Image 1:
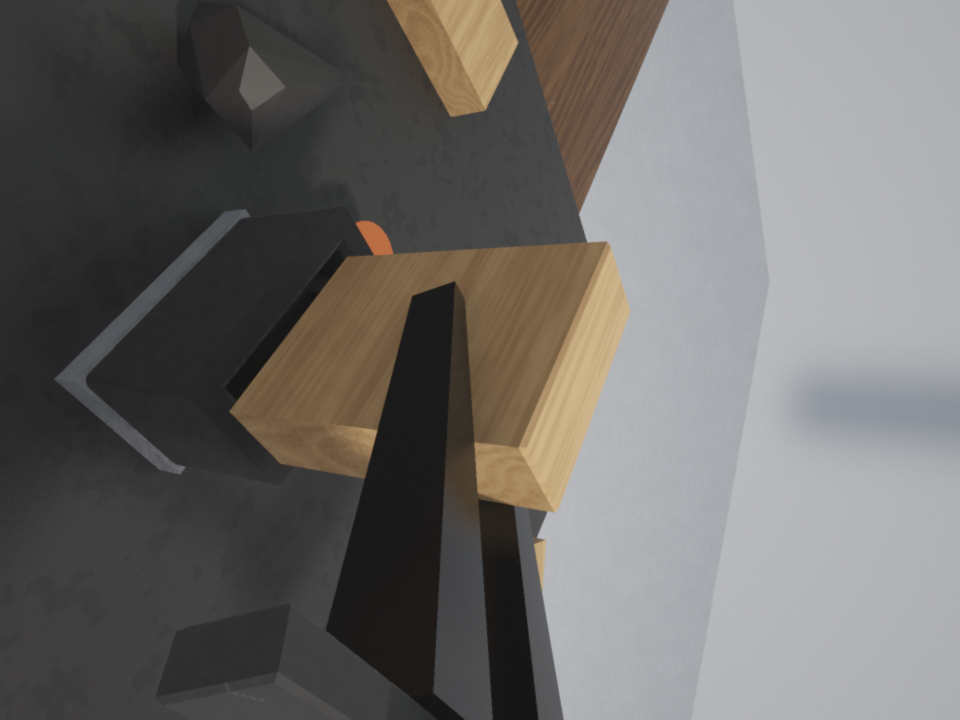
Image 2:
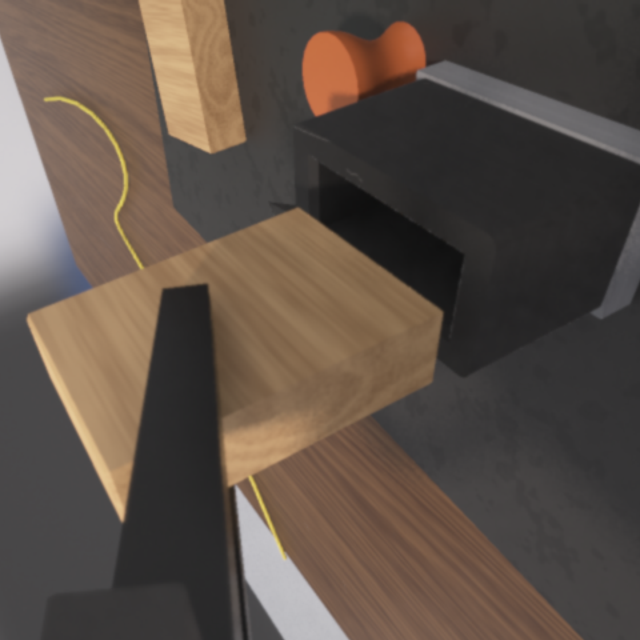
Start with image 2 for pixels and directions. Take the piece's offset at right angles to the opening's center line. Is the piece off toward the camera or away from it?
toward
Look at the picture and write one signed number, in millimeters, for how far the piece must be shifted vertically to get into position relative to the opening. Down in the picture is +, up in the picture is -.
-8.9 mm
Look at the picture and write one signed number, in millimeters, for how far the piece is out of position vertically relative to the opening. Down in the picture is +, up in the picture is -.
+8.9 mm
